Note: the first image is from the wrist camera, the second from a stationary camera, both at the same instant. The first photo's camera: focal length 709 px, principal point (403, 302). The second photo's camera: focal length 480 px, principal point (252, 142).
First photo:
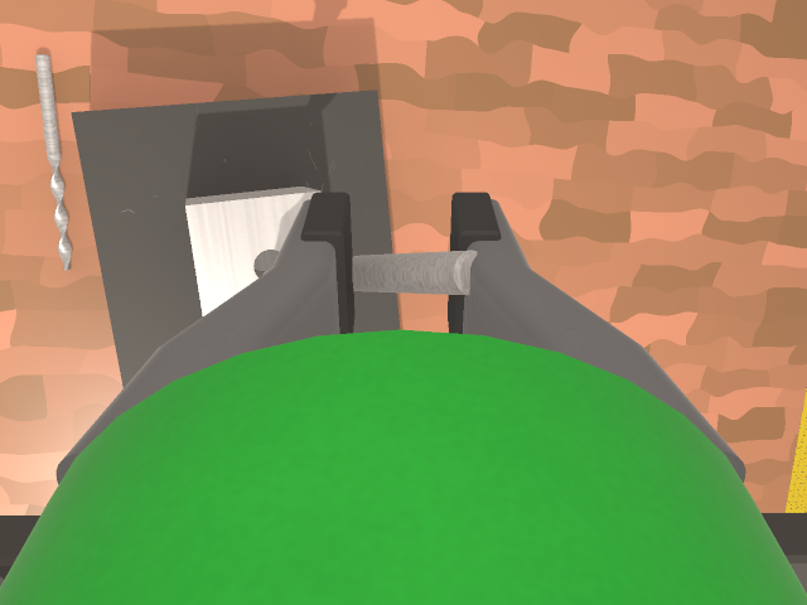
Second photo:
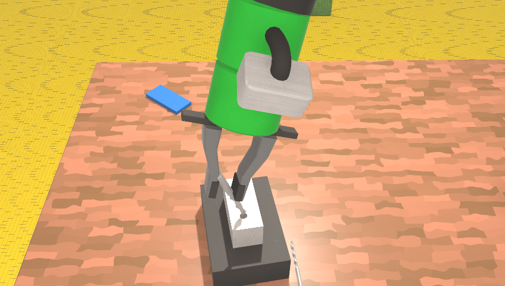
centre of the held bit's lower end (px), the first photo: (271, 273)
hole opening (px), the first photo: (270, 266)
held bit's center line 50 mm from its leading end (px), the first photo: (385, 273)
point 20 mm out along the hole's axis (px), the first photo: (280, 279)
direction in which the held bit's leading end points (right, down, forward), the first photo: [-0.56, -0.03, 0.83]
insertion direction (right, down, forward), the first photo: [-0.28, -0.19, 0.94]
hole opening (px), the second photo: (243, 215)
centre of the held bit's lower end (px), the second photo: (243, 213)
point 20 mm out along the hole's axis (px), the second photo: (243, 203)
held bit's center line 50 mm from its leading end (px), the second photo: (227, 188)
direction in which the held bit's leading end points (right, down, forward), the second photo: [0.29, 0.58, 0.76]
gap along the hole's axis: 2 mm
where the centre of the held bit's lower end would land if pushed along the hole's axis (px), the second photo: (243, 214)
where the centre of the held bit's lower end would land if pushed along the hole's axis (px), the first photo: (270, 272)
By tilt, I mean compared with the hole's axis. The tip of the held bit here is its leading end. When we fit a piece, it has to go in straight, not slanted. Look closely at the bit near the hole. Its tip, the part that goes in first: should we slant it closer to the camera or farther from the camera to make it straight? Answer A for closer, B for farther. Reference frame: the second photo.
A
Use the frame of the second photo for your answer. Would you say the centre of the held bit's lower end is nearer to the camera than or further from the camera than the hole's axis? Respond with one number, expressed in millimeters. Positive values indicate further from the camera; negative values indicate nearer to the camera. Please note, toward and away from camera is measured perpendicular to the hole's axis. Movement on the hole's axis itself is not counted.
1
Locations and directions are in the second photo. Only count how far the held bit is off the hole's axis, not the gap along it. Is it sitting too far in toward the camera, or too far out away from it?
Too far out away from it
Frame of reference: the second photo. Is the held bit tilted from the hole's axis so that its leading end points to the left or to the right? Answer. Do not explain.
right
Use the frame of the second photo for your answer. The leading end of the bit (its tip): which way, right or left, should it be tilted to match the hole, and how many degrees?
Left, 18°
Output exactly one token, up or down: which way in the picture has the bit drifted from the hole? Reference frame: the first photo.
down
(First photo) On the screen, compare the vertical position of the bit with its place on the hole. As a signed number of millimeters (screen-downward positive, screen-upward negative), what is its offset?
+1 mm
